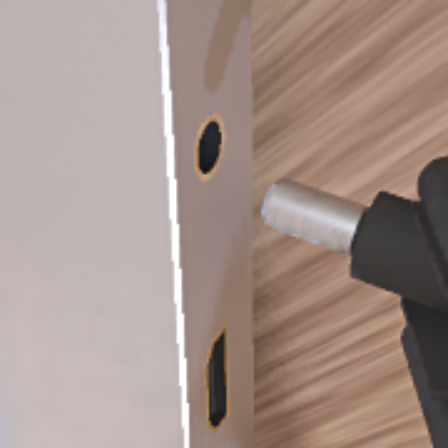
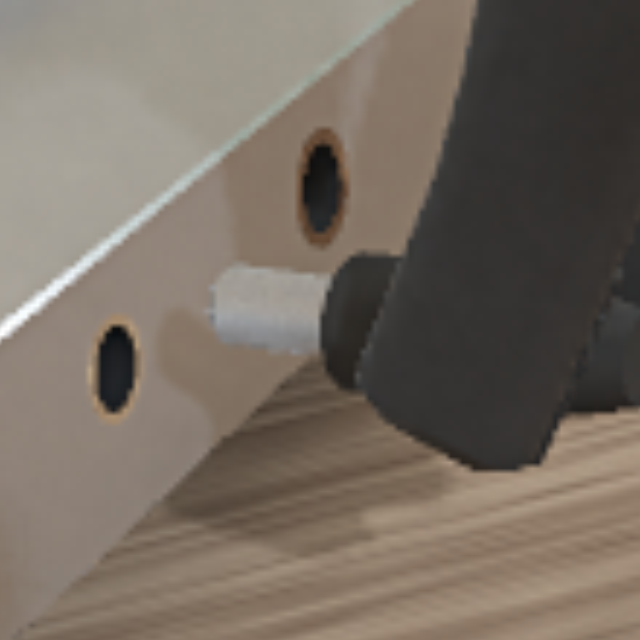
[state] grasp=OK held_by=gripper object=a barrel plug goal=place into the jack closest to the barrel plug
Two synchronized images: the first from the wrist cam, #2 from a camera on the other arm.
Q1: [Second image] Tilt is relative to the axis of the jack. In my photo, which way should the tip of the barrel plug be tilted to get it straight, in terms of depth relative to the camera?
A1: Toward the camera
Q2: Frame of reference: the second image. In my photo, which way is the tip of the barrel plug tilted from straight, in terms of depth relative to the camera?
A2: Away from the camera
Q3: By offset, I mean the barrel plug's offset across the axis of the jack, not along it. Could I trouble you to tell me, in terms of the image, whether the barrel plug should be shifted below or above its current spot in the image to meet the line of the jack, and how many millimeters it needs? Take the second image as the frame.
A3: Below, 5.0 mm
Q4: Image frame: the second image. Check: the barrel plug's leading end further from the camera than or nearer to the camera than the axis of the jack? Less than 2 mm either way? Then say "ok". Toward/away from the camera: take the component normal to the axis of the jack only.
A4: Nearer
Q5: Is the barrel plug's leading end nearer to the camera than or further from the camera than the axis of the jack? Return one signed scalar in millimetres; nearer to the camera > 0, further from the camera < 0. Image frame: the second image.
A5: 4.0
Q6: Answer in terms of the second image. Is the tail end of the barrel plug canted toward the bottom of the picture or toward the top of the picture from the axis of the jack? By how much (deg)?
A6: Down, 3.5°
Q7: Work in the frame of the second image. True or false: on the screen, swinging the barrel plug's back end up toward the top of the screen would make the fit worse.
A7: False
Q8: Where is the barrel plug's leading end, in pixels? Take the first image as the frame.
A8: (269, 199)
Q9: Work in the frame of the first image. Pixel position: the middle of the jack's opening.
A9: (209, 147)
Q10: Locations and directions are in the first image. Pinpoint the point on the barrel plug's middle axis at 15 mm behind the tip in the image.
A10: (404, 247)
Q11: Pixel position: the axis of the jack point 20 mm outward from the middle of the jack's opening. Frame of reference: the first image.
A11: (377, 179)
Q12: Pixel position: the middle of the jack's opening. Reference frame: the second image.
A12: (115, 368)
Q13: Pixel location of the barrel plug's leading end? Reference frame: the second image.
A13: (224, 303)
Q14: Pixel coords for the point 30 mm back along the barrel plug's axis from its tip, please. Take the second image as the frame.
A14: (604, 355)
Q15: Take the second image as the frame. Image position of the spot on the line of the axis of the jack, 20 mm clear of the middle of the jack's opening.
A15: (373, 387)
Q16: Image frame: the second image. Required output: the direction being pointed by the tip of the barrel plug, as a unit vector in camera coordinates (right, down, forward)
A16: [-0.86, -0.14, 0.49]
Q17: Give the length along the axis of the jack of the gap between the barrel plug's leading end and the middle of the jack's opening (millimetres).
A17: 10.2 mm
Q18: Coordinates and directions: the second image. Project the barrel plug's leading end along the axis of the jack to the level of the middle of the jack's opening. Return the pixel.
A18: (92, 295)
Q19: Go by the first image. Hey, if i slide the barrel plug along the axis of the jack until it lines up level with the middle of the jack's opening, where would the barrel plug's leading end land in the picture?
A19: (184, 182)
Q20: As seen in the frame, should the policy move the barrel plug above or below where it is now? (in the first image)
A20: Above
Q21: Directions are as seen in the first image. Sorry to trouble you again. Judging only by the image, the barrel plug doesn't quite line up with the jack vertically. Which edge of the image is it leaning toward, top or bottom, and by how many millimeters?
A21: Bottom, 4.4 mm
